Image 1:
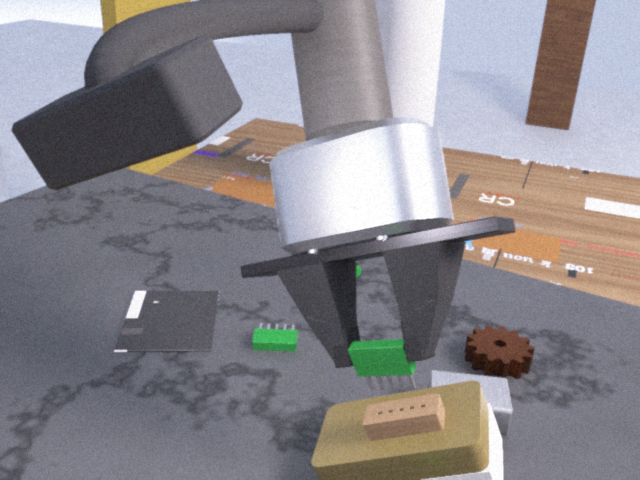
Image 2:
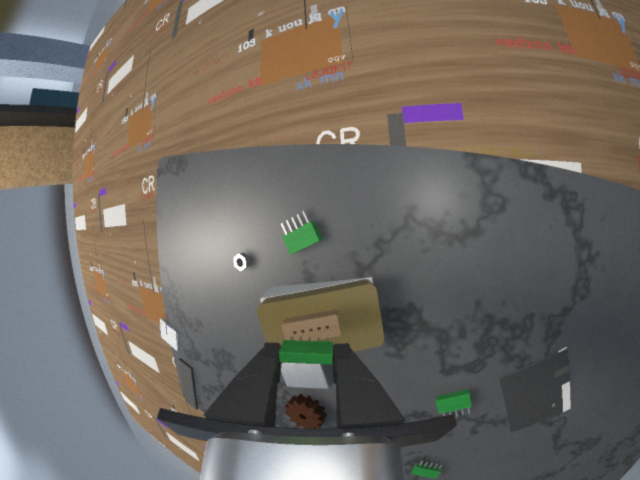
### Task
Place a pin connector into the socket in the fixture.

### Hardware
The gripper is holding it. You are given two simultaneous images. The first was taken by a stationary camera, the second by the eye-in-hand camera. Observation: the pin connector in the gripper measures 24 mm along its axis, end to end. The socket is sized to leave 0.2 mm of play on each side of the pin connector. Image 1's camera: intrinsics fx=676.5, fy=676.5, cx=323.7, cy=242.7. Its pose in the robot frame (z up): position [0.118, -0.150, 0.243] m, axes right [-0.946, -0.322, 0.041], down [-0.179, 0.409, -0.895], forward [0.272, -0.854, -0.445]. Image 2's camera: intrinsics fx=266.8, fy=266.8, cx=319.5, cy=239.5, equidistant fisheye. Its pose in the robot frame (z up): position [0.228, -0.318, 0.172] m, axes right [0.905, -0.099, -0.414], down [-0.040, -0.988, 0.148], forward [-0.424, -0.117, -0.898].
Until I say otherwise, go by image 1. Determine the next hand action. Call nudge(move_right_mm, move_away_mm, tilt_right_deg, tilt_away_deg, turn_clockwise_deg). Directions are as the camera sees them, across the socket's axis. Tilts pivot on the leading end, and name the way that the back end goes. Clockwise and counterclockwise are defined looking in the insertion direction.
nudge(-0.1, 0.0, -1, 1, -12)
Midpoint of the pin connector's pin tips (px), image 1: [393, 388]
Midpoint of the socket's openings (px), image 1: [400, 409]
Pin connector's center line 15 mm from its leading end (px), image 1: [383, 361]
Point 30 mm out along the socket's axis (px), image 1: [379, 354]
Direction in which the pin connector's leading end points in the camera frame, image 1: [0.33, 0.88, 0.35]
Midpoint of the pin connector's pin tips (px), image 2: [309, 338]
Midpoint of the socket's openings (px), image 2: [311, 330]
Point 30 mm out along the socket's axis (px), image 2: [307, 353]
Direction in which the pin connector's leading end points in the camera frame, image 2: [0.05, -0.08, 1.00]
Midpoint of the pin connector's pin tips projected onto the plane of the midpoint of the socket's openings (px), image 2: [311, 330]
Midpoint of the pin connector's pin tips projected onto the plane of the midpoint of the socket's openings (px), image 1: [401, 409]
